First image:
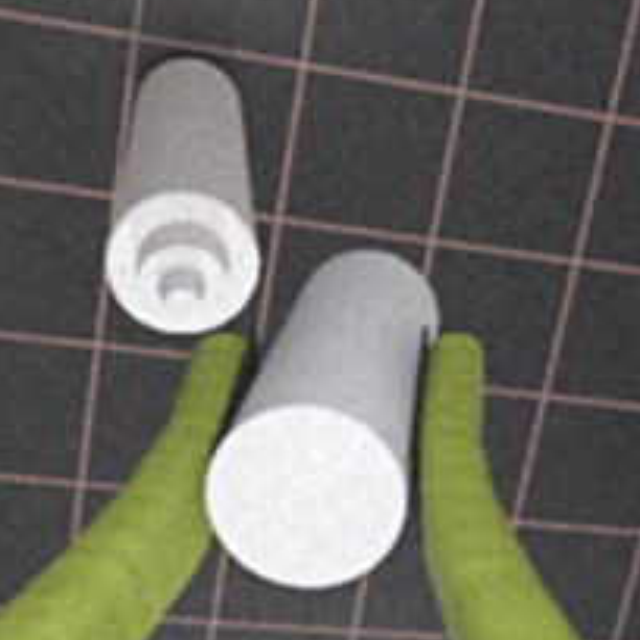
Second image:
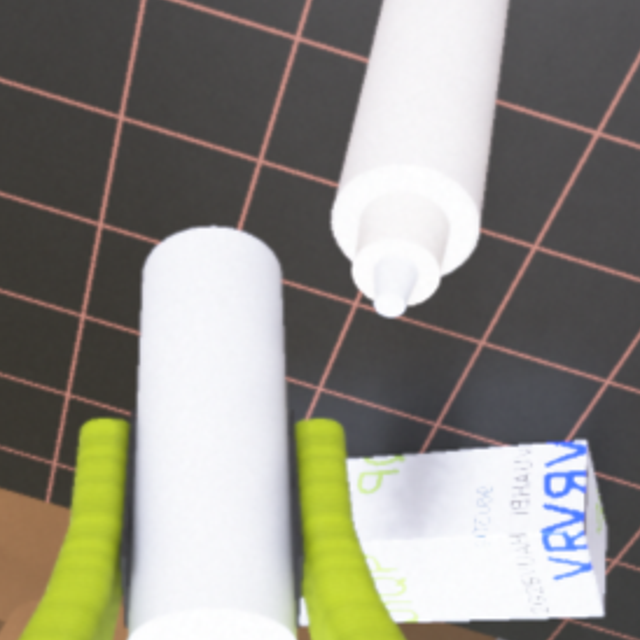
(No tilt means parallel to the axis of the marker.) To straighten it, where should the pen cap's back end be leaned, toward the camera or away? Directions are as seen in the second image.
It should be leaned toward the camera.

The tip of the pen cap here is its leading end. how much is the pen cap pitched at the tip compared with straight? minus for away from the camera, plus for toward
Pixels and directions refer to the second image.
+2°

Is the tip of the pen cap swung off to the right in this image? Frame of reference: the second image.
No.

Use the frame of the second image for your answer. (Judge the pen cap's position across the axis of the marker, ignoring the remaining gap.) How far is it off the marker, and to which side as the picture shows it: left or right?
23.2 mm to the left

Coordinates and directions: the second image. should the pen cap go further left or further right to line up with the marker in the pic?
further right

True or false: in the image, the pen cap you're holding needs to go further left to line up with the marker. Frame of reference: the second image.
False
